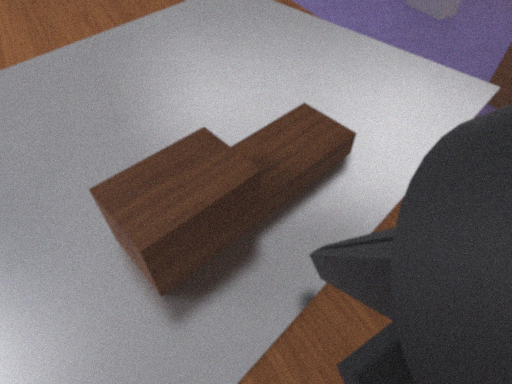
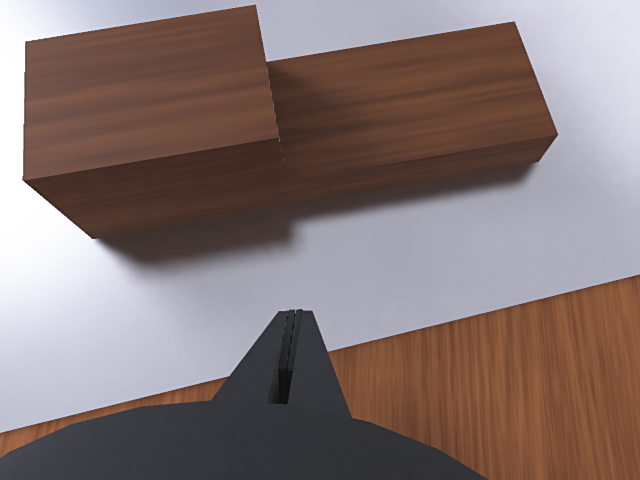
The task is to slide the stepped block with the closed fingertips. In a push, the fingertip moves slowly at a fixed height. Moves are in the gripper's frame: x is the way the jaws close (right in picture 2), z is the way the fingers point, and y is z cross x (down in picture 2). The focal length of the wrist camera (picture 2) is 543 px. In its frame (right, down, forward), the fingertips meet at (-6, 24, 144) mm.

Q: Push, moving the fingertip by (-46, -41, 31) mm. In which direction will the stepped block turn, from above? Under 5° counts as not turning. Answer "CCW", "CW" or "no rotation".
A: CW
